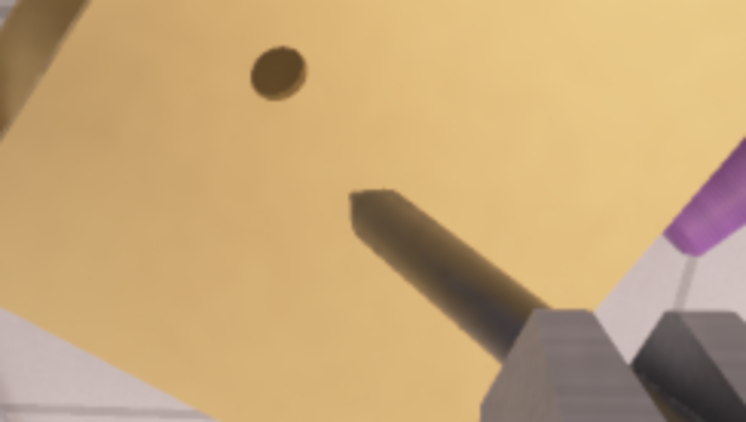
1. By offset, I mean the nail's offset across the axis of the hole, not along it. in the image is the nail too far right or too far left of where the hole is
too far left
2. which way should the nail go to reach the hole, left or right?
right
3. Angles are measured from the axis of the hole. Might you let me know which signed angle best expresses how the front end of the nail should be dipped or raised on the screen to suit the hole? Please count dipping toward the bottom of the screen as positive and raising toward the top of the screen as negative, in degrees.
-7°
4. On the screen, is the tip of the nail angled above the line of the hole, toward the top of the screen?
No
